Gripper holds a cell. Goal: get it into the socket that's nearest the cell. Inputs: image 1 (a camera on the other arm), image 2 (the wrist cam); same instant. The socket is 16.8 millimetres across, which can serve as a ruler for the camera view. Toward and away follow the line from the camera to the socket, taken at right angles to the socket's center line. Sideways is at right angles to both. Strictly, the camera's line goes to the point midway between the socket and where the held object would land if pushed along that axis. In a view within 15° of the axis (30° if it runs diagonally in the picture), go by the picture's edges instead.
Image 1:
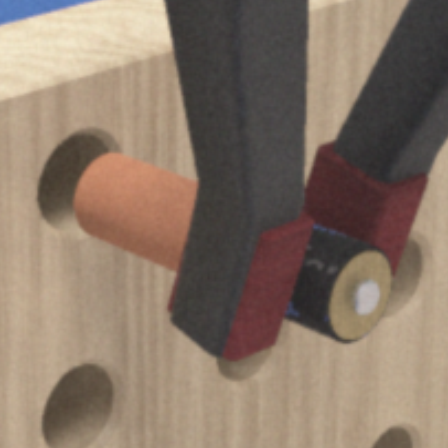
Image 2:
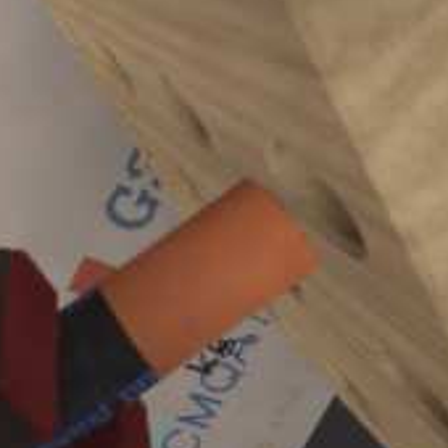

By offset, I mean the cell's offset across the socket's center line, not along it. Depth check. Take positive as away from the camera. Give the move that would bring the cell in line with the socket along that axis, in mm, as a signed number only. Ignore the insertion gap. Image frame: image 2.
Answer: -0.8
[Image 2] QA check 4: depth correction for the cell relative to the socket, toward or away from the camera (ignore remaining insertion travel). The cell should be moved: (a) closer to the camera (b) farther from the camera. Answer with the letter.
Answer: a
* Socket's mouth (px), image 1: (81, 184)
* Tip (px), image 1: (104, 194)
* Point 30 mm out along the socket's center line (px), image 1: (220, 240)
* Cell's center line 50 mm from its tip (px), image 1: (361, 295)
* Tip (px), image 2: (281, 220)
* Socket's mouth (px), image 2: (310, 197)
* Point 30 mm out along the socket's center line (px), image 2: (123, 331)
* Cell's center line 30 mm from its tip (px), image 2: (94, 354)
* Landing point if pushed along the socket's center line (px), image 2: (310, 199)
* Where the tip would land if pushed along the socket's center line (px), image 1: (84, 186)
